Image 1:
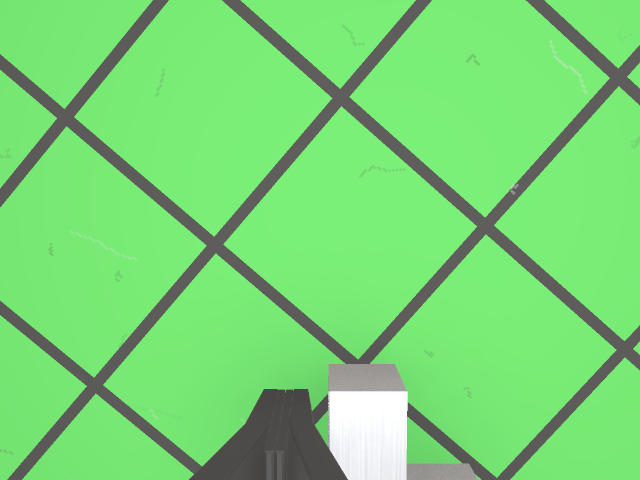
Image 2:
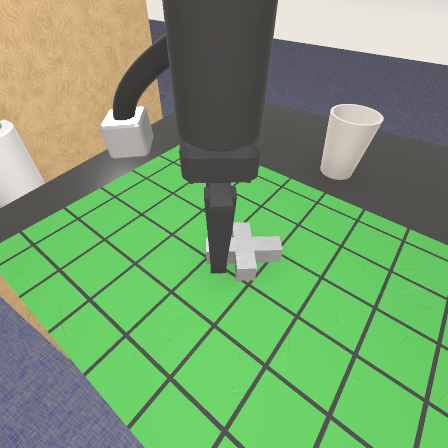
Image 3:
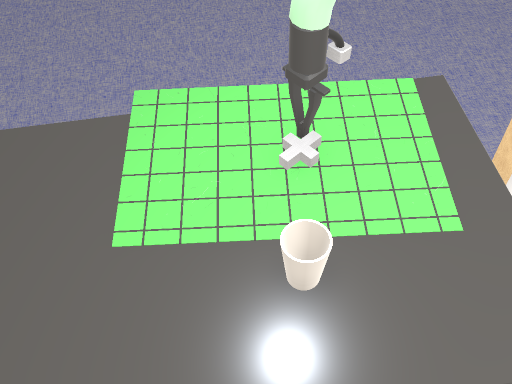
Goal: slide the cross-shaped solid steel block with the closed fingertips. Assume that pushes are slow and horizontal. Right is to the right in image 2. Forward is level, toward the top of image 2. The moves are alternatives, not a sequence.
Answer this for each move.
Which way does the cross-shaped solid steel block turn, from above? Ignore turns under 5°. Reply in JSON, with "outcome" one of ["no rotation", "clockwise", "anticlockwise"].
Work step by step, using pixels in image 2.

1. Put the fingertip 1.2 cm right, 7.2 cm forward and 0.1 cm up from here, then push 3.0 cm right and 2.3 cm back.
Center of mass: (243, 250)
Path: (229, 220) to (254, 234)
Looking along the push, its line passes 2.9 cm left of the center of mass.
Pushing on the left turns it clockwise.
Answer: {"outcome": "clockwise"}

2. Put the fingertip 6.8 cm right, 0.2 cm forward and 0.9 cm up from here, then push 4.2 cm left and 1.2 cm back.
Center of mass: (243, 250)
Path: (283, 262) to (244, 272)
Looking along the push, its line passes 3.2 cm left of the center of mass.
Pushing on the left turns it clockwise.
Answer: {"outcome": "clockwise"}

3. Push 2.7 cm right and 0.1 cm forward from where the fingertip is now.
Center of mass: (243, 250)
Path: (218, 268) to (244, 267)
Looking along the push, its line passes 2.2 cm right of the center of mass.
Pushing on the right turns it counterclockwise.
Answer: {"outcome": "anticlockwise"}

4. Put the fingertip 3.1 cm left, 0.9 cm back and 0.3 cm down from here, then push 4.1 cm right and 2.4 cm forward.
Center of mass: (243, 250)
Path: (188, 276) to (227, 258)
Looking along the push, its line passes 0.1 cm left of the center of mass.
The fingertip meets that side 63° from head-on, so it slides along it, and the force ends up left of the center of mass.
That turns it clockwise.
Answer: {"outcome": "clockwise"}

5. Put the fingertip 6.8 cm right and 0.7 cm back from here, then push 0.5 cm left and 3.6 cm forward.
Center of mass: (243, 250)
Path: (283, 274) to (274, 247)
Looking along the push, its line passes 3.6 cm right of the center of mass.
Pushing on the right turns it counterclockwise.
Answer: {"outcome": "anticlockwise"}

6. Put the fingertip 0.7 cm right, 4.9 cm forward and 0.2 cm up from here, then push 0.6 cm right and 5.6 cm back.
Center of mass: (243, 250)
Path: (224, 232) to (231, 272)
Looking along the push, its line passes 1.7 cm right of the center of mass.
Pushing on the right turns it counterclockwise.
Answer: {"outcome": "anticlockwise"}
